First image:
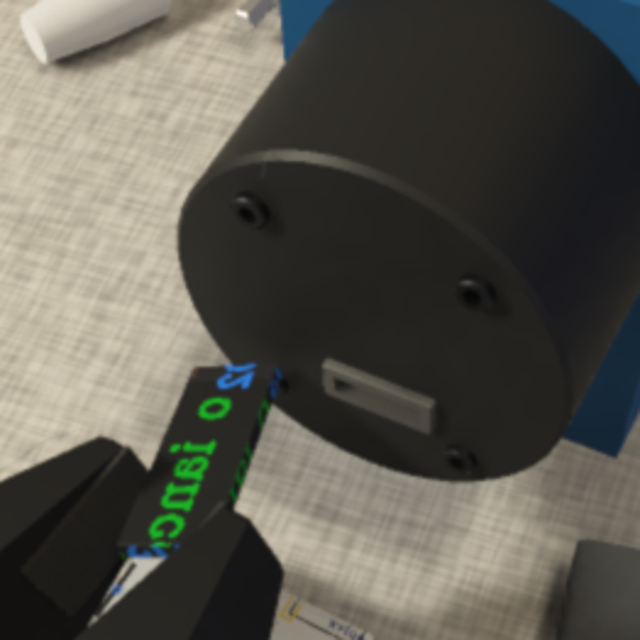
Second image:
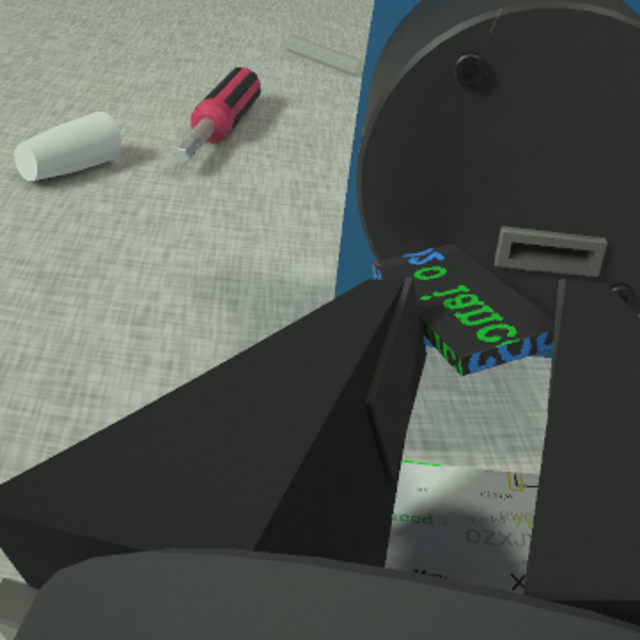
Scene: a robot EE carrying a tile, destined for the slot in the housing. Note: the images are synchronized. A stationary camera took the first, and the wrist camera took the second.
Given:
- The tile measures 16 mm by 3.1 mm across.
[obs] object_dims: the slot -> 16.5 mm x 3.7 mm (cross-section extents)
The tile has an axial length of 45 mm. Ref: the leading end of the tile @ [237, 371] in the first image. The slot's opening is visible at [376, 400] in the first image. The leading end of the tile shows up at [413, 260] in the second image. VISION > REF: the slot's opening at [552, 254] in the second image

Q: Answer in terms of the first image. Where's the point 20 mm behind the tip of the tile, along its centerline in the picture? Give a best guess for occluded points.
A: [208, 445]
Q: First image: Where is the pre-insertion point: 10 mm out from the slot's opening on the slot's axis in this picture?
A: [350, 444]
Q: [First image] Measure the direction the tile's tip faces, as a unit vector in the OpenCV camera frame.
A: [0.21, -0.77, 0.61]
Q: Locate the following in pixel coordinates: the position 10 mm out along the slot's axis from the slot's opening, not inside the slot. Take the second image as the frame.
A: [560, 280]
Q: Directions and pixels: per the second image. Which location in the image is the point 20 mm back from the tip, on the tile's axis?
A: [450, 295]
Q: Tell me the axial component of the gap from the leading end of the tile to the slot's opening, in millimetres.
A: 2.8
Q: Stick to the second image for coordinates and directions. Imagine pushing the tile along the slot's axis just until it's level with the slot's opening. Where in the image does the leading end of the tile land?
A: [413, 253]
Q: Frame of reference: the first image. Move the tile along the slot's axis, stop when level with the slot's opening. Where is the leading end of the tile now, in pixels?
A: [245, 359]
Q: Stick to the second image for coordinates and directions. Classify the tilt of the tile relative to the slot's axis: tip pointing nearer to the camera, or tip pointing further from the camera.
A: Further
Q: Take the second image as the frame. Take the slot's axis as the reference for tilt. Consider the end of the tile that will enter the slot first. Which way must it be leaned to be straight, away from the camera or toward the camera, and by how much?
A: Toward the camera, 8°
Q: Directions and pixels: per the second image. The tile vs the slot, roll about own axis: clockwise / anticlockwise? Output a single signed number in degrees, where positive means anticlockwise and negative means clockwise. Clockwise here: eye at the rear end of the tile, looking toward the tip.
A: 15
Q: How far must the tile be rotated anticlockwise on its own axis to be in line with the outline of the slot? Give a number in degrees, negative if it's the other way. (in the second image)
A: -15
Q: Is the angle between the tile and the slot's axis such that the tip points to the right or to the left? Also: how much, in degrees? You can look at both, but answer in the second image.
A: 19 deg left
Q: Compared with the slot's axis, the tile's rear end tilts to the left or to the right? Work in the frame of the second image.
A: Right
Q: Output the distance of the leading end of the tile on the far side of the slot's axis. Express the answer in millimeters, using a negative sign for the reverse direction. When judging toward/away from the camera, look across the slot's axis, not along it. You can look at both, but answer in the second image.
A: -5.1
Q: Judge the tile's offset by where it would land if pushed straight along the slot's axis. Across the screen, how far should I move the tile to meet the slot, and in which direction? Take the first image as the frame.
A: 23.1 mm to the right
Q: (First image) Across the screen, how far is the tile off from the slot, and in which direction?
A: 23.1 mm to the left
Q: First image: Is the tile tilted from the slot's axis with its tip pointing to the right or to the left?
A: Left
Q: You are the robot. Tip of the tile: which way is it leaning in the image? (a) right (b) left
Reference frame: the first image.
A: b
